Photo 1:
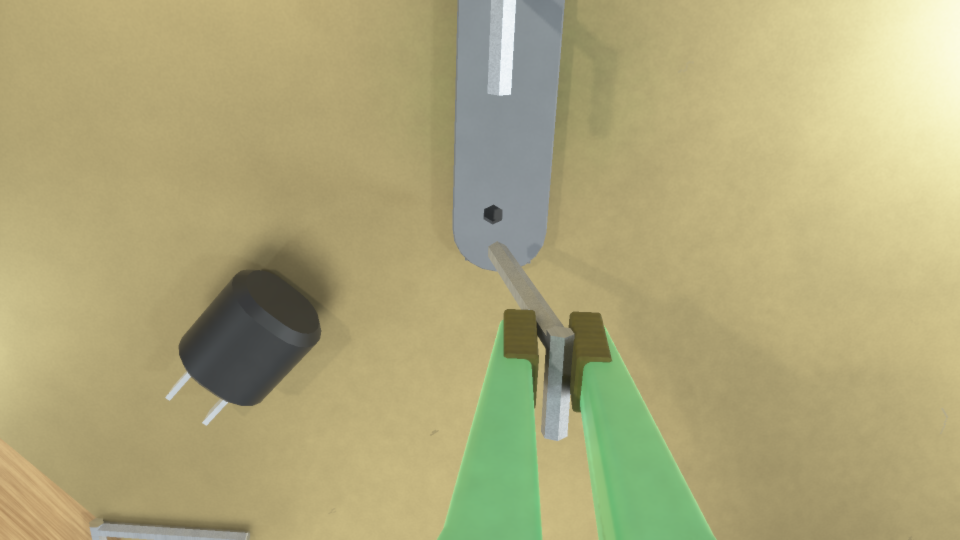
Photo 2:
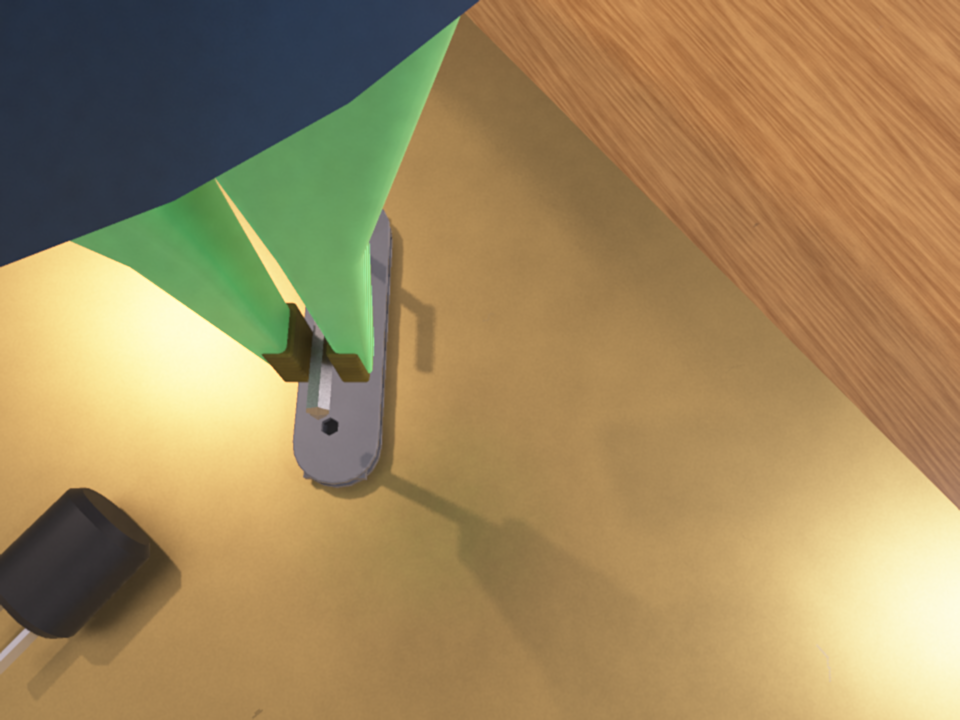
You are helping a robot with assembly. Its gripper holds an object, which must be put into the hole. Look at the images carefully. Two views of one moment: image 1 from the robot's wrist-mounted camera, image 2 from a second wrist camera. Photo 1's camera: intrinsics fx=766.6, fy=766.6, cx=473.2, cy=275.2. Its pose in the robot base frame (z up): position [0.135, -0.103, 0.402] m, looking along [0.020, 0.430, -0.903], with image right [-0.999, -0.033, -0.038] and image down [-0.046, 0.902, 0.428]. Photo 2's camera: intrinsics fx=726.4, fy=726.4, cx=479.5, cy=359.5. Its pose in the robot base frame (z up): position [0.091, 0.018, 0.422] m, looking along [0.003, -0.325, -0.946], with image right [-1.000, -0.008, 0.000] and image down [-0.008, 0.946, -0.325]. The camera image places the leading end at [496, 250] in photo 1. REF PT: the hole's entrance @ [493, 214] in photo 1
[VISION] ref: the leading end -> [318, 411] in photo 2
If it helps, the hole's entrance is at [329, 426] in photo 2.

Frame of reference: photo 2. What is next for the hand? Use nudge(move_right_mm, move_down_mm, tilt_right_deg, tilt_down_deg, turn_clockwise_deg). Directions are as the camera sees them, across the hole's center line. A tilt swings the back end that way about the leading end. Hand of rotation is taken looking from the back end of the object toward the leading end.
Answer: nudge(-1.2, -1.1, -13, 5, 0)
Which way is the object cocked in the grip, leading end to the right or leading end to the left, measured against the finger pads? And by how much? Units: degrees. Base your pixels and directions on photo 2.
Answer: 13 degrees left
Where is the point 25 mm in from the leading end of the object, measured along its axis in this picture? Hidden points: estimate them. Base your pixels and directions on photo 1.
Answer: [522, 289]
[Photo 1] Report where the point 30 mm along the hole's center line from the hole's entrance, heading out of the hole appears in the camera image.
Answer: [491, 262]
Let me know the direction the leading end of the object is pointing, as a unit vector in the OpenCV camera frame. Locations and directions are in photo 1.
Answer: [-0.19, -0.35, 0.92]
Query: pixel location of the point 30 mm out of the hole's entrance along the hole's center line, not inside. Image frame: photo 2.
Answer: [306, 398]
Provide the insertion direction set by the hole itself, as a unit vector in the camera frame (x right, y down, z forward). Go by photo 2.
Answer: [0.00, 0.33, 0.95]
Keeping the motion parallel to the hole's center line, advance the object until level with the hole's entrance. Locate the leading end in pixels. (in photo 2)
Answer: [333, 430]
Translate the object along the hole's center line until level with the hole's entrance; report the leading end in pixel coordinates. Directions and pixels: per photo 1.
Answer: [497, 218]
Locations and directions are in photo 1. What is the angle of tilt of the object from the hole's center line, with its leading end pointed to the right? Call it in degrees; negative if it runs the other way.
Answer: -13
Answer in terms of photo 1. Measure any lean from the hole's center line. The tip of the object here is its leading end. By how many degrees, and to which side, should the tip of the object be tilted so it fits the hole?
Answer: 13° to the right
